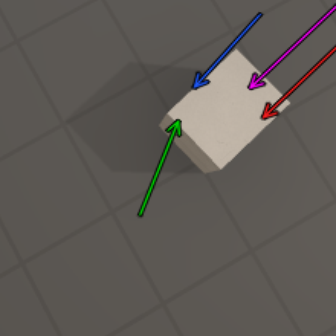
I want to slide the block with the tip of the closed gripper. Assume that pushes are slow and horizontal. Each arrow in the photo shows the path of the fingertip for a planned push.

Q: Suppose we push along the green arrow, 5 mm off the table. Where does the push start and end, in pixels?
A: From [140, 214] to [178, 121]

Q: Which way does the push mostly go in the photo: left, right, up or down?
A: up

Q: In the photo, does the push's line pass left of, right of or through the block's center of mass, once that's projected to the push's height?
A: Left of it

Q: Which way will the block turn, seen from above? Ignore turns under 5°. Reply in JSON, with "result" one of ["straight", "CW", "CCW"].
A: {"result": "CW"}
